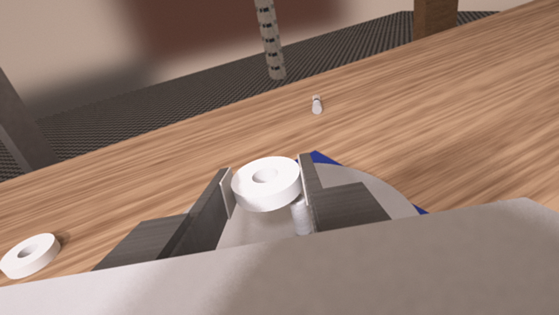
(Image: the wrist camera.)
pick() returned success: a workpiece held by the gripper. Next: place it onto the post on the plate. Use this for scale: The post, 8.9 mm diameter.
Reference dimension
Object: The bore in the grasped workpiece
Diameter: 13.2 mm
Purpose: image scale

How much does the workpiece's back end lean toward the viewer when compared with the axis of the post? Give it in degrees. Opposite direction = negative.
0
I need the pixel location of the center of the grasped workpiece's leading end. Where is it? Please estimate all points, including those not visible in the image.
(268, 189)
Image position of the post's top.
(297, 197)
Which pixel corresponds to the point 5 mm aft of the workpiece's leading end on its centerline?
(266, 181)
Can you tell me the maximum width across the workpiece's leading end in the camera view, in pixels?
69
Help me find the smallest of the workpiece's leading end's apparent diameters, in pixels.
39
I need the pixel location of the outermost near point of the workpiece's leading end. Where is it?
(272, 210)
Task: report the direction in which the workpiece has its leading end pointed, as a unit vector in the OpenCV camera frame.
[0.21, 0.85, 0.49]
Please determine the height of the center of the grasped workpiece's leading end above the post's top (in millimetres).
9
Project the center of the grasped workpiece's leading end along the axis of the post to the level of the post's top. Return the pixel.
(272, 203)
